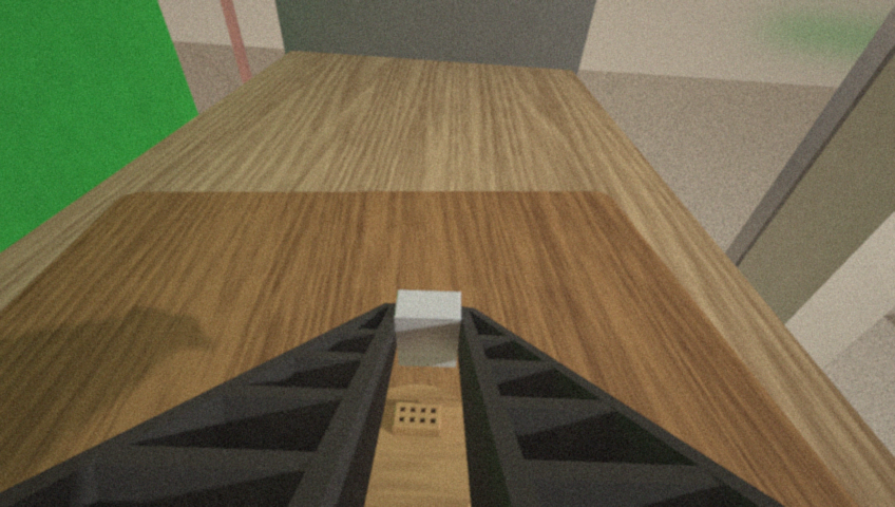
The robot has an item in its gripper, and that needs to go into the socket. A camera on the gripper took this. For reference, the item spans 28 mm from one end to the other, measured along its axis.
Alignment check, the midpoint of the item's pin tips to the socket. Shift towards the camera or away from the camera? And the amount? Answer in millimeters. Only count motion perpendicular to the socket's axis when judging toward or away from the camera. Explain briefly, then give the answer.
Tip at (427, 365), socket at (417, 414)
Gap along the axis ≈ 31.4 mm
Pushed straight in, it lands at (425, 419)
Its miss has a component of 4.6 px towards the camera
Scale that way ≈ 2.88 px/mm
Offset = 4.6 / 2.88 = 1.6 mm
So: 1.6 mm away
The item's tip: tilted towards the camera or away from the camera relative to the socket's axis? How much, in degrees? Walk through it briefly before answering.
If it were straight, the item would be seen about 34° from end-on
It's seen about 29° from end-on
Its rear end leans 34 - 29 = 5° towards the camera, so its tip points away from the camera
So: 5 degrees away
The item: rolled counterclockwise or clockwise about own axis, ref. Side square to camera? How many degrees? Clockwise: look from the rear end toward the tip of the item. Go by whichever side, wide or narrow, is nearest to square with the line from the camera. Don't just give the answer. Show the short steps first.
Across its tip, its midline runs from (407, 364) to (448, 365)
Square to the camera, that would run from (407, 365) to (448, 365)
So it's rolled about 2° clockwise
So: 2 degrees clockwise
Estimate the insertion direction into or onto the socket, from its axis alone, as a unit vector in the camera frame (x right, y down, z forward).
[-0.06, 0.76, 0.64]
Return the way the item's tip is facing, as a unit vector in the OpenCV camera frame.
[-0.04, 0.71, 0.70]
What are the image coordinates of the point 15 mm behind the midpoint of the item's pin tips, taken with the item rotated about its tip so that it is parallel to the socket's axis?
(429, 331)
